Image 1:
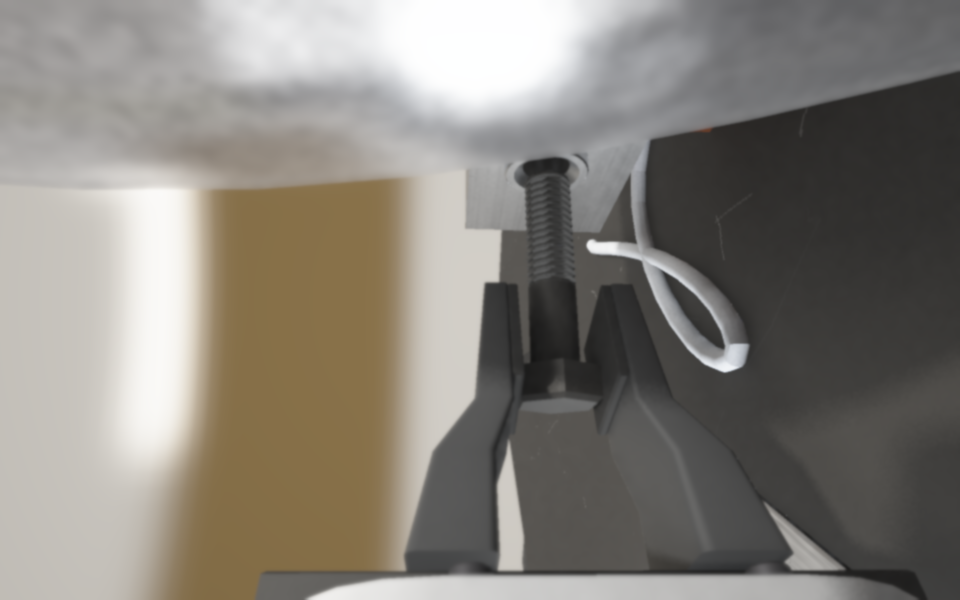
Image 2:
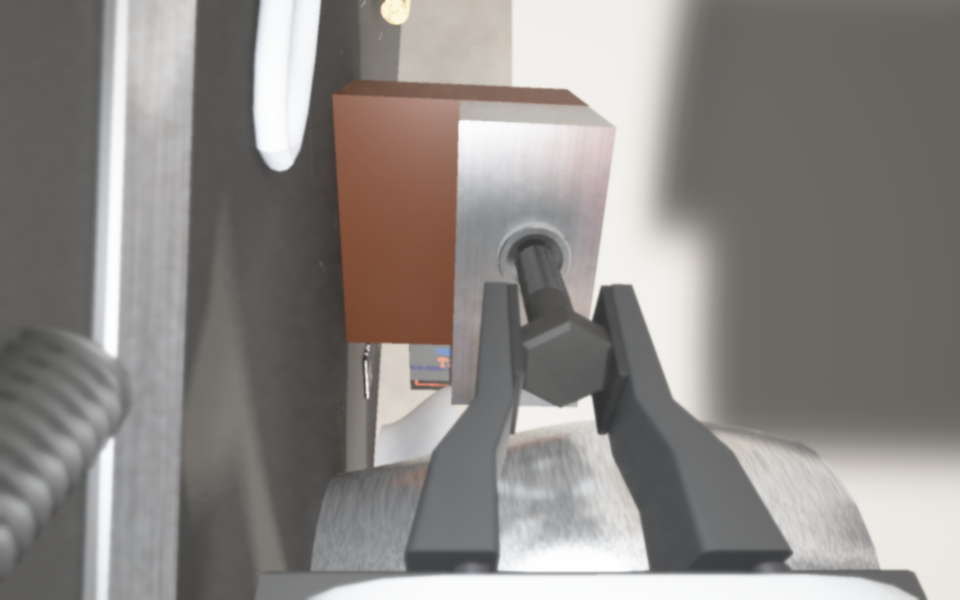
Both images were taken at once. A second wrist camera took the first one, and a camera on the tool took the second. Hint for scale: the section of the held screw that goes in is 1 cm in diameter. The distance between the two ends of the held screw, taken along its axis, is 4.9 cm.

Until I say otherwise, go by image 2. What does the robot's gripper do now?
It's lined up and straight, so slide it straight in.
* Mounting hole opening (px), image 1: [546, 174]
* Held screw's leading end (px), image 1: [547, 182]
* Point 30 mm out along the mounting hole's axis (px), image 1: [552, 304]
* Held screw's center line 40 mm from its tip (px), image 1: [555, 361]
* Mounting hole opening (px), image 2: [534, 261]
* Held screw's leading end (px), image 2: [535, 263]
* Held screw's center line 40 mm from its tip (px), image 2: [558, 344]
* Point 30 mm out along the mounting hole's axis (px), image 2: [550, 316]
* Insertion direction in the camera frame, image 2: [-0.03, -0.43, 0.90]
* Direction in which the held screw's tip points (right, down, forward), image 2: [-0.03, -0.43, 0.90]
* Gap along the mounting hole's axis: 1.8 mm
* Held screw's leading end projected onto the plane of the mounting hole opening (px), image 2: [534, 260]
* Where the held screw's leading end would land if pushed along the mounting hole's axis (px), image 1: [546, 175]
